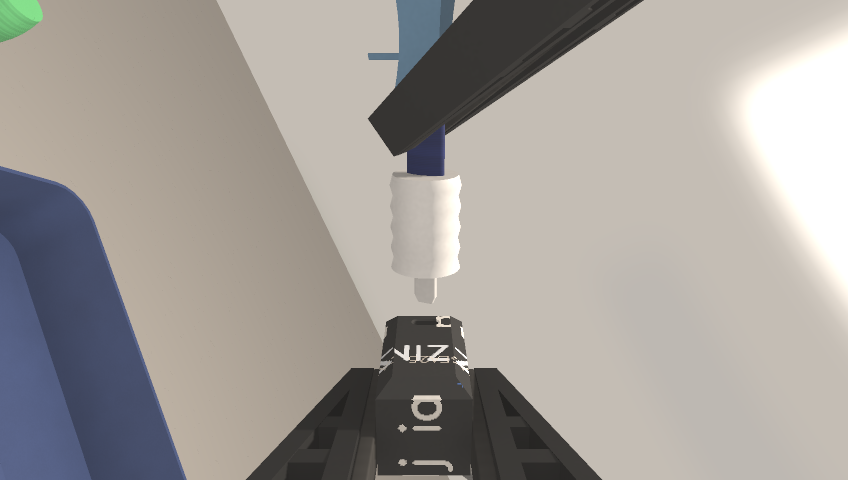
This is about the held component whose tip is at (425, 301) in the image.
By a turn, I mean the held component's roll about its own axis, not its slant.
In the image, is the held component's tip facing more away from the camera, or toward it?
Away

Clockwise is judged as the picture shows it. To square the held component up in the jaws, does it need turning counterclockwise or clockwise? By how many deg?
0 degrees
